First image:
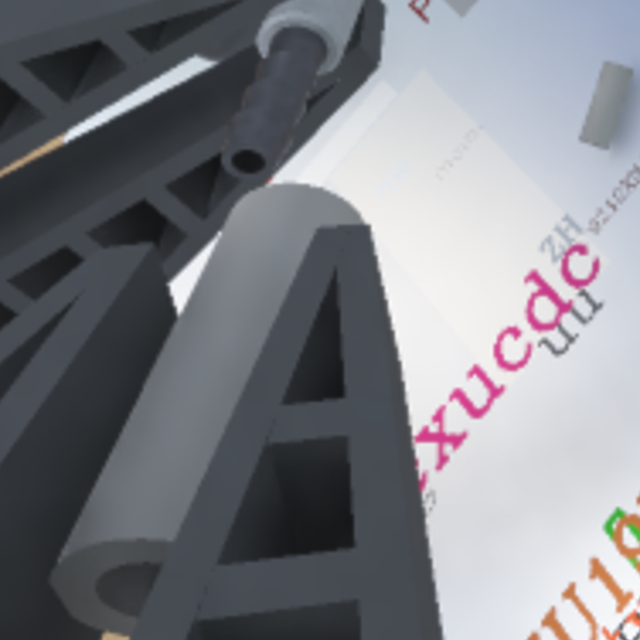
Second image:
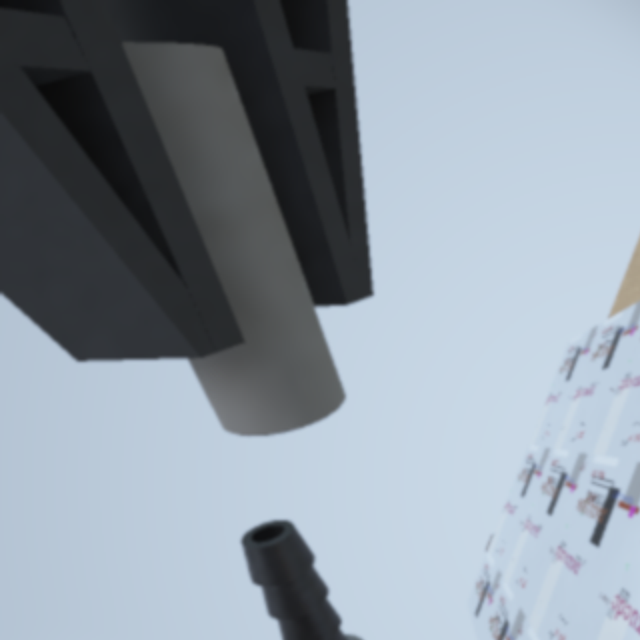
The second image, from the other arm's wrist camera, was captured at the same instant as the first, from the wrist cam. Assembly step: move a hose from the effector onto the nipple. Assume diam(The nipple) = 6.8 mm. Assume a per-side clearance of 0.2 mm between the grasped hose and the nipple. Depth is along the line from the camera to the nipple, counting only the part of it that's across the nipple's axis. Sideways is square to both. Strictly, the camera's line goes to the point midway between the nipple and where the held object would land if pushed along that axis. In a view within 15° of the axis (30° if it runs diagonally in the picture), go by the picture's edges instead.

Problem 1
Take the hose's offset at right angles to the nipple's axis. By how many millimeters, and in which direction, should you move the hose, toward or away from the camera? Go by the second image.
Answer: 5.3 mm toward the camera
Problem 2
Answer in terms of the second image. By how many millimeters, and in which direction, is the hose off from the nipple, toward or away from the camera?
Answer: 5.3 mm away from the camera
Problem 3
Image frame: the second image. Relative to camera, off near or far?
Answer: Far
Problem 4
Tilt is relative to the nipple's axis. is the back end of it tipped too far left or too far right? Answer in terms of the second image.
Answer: left
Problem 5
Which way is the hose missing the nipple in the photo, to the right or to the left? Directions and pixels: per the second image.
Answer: It's missing it to the right.
